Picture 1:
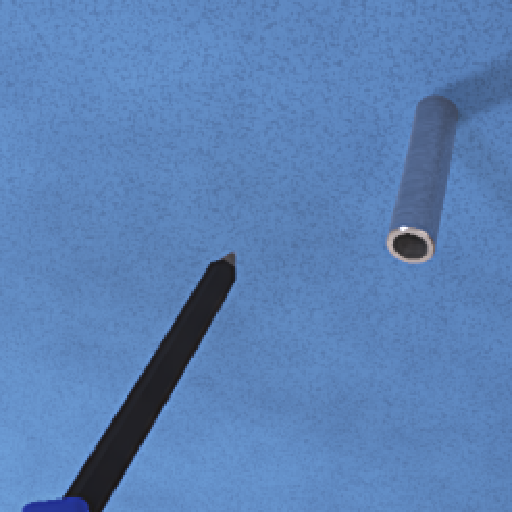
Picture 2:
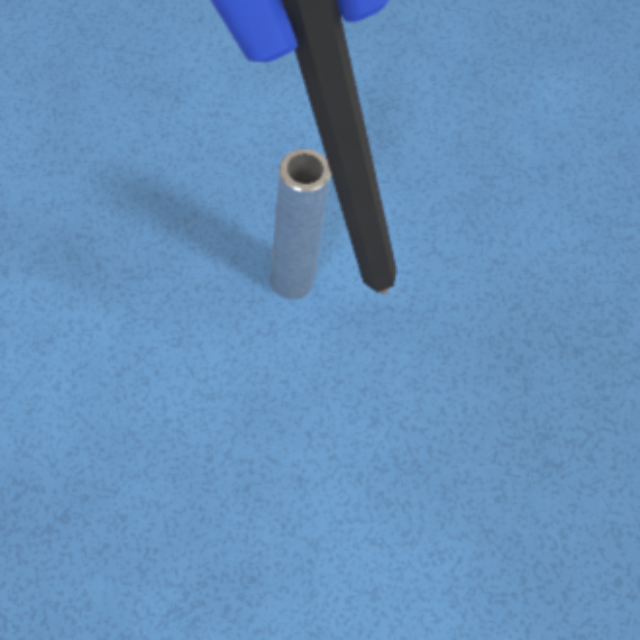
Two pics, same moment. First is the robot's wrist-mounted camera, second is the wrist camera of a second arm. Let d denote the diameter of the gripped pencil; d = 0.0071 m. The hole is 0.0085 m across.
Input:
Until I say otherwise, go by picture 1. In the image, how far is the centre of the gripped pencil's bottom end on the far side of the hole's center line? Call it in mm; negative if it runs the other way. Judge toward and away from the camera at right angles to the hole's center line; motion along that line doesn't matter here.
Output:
9.9
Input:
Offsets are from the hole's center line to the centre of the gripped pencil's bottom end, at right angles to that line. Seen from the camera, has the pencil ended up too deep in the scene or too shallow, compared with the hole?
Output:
Too deep
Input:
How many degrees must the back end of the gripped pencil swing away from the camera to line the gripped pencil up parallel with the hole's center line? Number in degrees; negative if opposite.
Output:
14
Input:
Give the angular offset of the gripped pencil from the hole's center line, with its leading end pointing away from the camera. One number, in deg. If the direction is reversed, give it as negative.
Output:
14
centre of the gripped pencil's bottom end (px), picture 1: (234, 251)
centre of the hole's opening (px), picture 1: (410, 246)
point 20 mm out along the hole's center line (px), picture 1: (395, 311)
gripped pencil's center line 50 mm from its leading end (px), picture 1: (155, 385)
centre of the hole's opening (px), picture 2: (305, 168)
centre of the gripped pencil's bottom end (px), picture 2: (384, 293)
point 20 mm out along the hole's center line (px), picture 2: (311, 114)
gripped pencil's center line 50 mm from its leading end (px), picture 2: (353, 172)
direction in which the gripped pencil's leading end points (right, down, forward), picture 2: [0.22, 0.41, 0.88]
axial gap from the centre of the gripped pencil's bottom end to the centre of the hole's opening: 10.4 mm
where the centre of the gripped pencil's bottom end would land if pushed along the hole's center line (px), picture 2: (377, 317)
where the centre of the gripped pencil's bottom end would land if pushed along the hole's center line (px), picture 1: (246, 221)
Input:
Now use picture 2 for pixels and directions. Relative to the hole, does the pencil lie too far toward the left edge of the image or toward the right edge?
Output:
It lies too far toward the right edge.
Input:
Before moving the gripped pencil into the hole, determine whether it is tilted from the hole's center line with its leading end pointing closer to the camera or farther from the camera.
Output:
farther
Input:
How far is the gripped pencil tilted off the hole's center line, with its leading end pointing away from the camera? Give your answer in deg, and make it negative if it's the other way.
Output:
7
